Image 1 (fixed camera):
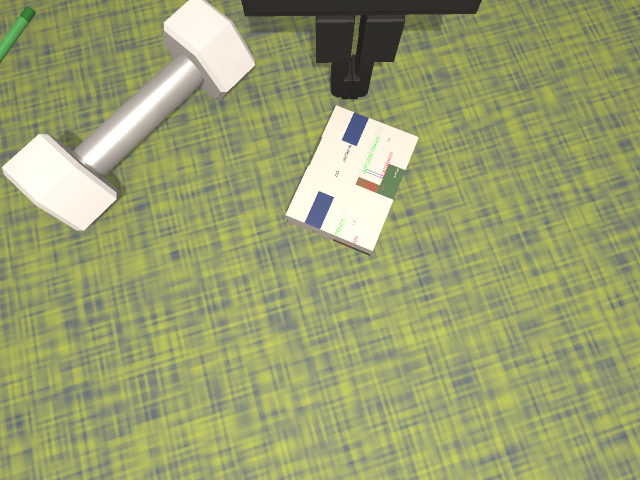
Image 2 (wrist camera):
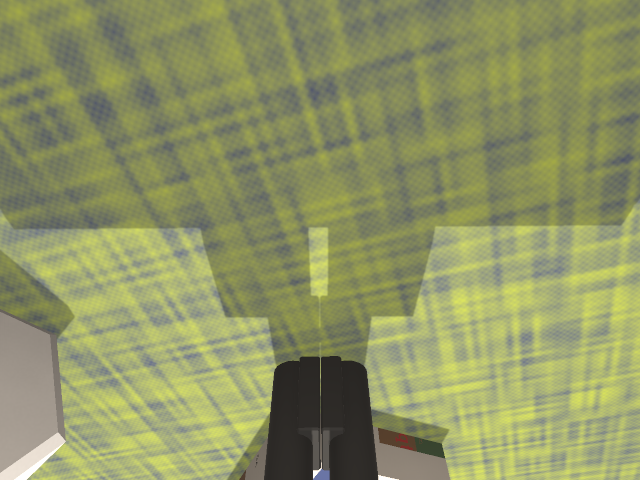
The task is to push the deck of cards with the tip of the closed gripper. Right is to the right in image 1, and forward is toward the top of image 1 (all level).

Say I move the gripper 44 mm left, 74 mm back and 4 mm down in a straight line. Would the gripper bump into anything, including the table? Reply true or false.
true
